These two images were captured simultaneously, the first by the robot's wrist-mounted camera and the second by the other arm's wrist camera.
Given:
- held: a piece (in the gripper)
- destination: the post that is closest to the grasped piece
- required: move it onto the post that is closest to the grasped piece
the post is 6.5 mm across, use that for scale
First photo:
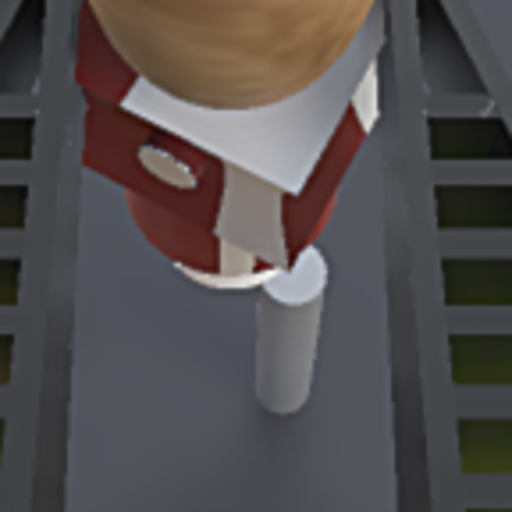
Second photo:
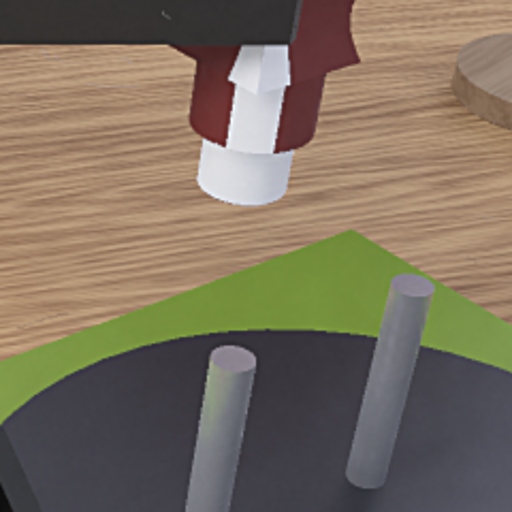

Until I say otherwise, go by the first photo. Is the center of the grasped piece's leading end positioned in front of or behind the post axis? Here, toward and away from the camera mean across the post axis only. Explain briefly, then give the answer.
The first photo: bottom at (231, 219), post at (293, 272)
The second photo: bottom at (241, 184), post at (233, 358)
Let g be the gap along the axis, d the offset away from the first photo's camera, and s the offset to the right in the first photo
s ≈ -5.8 mm
In the first photo it looks 3.7 mm out along the axis: 0.36 g + 0.93 d + 0.05 s = 3.7
In the second photo it looks 23.5 mm out along the axis: 0.83 g - 0.16 d - 0.53 s = 23.5
Solving: g = 23.7 mm, d = -4.9 mm
Answer: in front
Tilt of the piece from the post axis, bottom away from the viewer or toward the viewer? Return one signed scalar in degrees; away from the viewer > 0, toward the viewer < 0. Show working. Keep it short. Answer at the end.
If it were straight, the piece would be seen about 23° from end-on
It's seen about 23° from end-on
Its back end leans 23 - 23 = 0°
Answer: 0
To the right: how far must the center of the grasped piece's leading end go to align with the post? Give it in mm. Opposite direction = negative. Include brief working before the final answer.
Bottom at (231, 219), post at (293, 272)
Gap along the axis ≈ 23.6 mm
Pushed straight on, it lands at (231, 316)
Its miss has a component of 59.5 px to the left
Scale that way ≈ 10.34 px/mm
Offset = 59.5 / 10.34 = 5.8 mm
Answer: 5.8
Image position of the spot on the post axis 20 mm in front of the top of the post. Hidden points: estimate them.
(301, 187)
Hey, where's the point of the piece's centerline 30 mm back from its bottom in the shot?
(231, 39)
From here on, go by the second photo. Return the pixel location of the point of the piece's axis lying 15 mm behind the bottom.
(258, 82)
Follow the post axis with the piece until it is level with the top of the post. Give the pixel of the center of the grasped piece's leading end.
(217, 329)
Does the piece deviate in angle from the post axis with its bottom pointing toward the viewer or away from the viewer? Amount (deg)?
0 degrees
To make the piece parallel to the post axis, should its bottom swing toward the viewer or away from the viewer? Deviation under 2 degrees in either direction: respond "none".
none
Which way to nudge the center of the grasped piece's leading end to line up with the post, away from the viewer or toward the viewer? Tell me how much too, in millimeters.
toward, 6.9 mm
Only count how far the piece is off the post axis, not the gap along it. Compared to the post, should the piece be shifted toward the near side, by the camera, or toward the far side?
Toward the near side, 6.9 mm.
